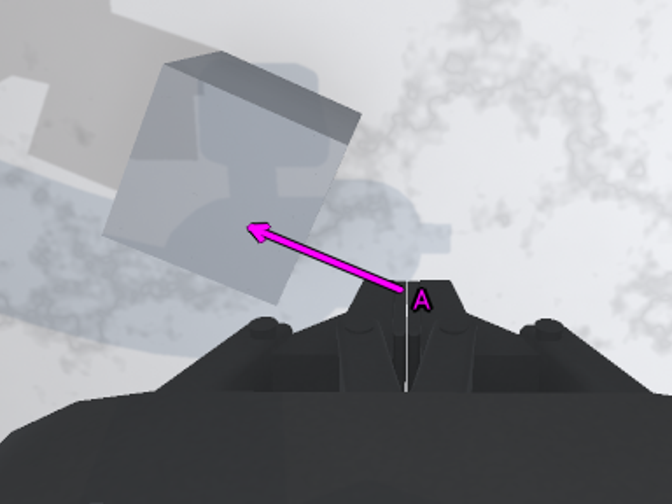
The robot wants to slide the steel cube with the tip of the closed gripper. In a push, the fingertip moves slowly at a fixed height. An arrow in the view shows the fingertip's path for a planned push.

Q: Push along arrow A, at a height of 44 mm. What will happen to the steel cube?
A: It slides, and turns clockwise by about 35° (seen from above).
